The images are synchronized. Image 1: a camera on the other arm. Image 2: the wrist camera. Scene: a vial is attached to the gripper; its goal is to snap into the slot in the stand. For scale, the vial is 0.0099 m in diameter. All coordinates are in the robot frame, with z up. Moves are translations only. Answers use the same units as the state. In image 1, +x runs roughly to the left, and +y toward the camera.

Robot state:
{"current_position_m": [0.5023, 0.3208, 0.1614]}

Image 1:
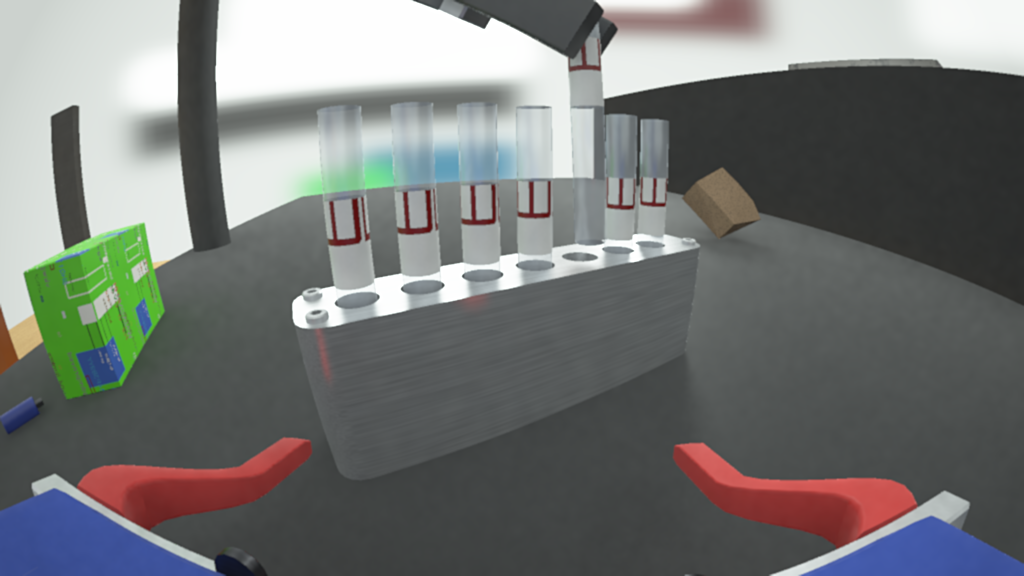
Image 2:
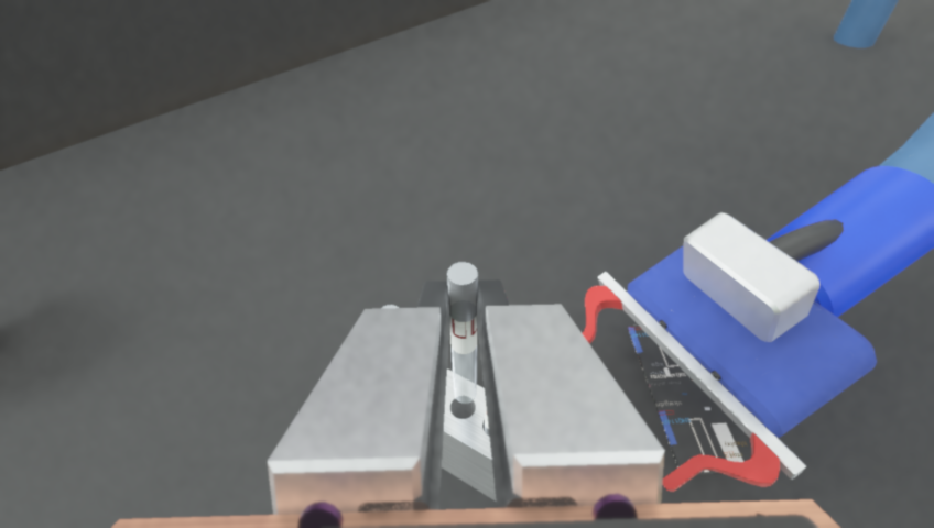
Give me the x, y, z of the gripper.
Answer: [0.5023, 0.3208, 0.1614]
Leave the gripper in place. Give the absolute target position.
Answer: [0.5023, 0.3208, 0.1614]
